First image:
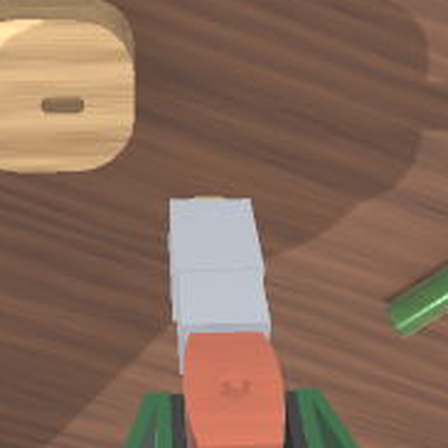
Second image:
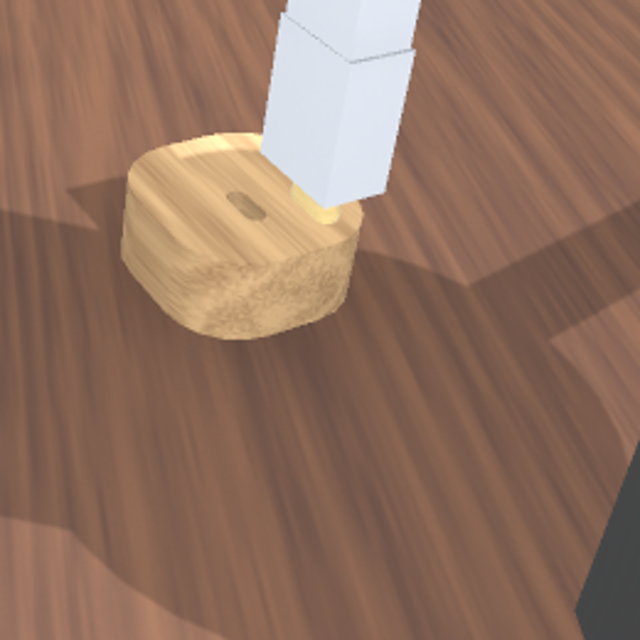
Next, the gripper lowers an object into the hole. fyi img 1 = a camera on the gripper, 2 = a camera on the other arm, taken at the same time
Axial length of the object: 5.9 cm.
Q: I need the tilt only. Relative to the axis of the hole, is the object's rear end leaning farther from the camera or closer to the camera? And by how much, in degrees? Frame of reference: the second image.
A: 0.1° closer

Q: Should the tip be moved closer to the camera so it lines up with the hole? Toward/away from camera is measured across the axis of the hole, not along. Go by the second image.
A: no

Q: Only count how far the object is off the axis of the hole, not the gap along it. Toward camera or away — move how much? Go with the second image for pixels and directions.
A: 28.2 mm away from the camera.
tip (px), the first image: x=207, y=205
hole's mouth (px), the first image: x=62, y=105
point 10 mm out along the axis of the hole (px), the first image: x=58, y=129
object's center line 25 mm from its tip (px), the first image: x=218, y=291
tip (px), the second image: x=314, y=207
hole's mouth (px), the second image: x=246, y=205
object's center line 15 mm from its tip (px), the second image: x=332, y=108
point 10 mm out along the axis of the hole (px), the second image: x=254, y=152
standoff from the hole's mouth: 20.2 mm
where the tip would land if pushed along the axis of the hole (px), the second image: x=292, y=326
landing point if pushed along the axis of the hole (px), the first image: x=200, y=151

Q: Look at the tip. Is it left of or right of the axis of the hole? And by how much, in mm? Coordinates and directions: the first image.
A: 27.9 mm right
